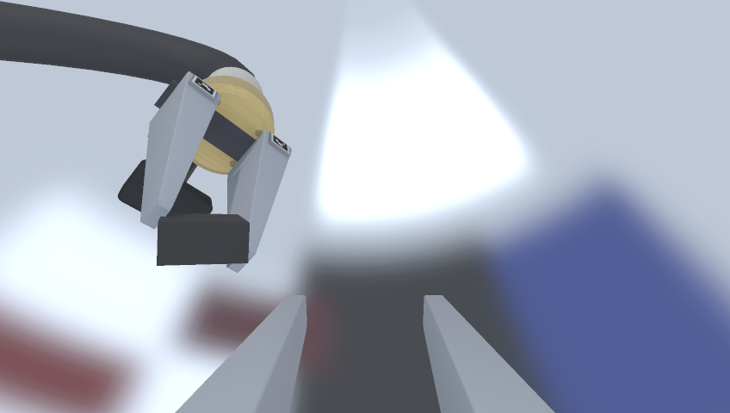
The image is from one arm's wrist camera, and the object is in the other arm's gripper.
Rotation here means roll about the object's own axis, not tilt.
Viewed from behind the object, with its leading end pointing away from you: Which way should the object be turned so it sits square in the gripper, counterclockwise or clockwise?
counterclockwise
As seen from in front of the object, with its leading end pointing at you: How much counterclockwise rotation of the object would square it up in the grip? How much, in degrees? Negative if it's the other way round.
-31
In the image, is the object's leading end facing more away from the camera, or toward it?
toward
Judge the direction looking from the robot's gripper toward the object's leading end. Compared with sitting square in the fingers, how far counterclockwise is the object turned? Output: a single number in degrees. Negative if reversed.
-31
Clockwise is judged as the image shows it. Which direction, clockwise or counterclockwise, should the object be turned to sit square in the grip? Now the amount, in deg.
clockwise, 31°
